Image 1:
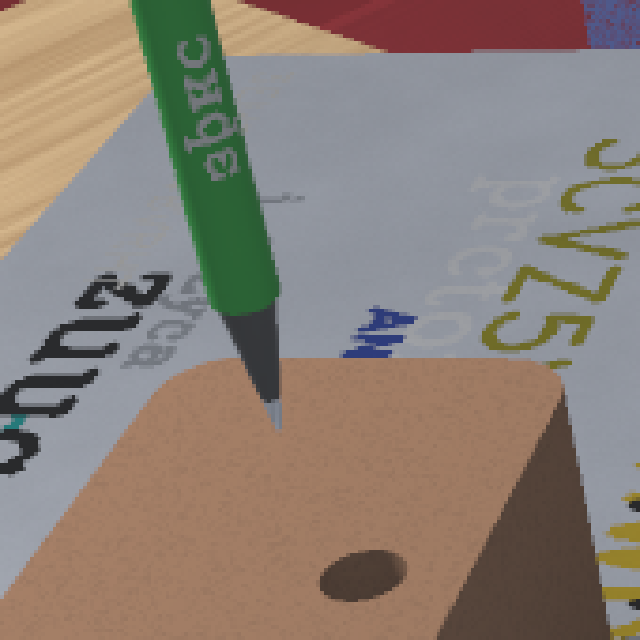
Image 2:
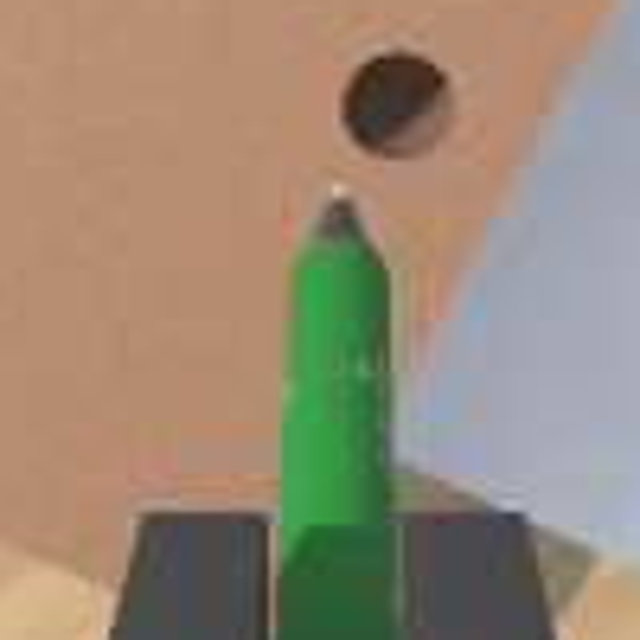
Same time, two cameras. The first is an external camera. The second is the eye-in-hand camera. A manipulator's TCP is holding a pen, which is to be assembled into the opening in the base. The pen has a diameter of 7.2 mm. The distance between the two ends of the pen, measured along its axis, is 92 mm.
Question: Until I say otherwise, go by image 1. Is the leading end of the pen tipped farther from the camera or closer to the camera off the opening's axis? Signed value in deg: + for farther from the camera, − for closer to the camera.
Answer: +5
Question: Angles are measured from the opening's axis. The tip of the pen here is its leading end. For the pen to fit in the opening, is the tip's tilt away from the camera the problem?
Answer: Yes
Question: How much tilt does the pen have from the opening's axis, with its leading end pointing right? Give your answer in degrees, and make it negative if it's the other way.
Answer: 0
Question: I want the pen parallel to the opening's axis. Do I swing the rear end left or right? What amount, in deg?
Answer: 0°
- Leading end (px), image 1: (278, 428)
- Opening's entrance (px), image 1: (363, 575)
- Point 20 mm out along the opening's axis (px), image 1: (324, 417)
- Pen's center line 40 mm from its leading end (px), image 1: (192, 88)
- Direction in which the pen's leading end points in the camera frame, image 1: [0.08, 0.80, 0.60]
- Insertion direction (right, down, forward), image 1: [0.11, 0.84, 0.53]
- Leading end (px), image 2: (340, 187)
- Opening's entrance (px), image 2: (398, 107)
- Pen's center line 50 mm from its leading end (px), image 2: (336, 524)
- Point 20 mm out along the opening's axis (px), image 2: (402, 184)
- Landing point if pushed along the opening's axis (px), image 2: (342, 110)
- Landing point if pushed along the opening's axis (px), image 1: (319, 587)
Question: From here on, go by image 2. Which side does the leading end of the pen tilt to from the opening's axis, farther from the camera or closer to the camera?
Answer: Closer
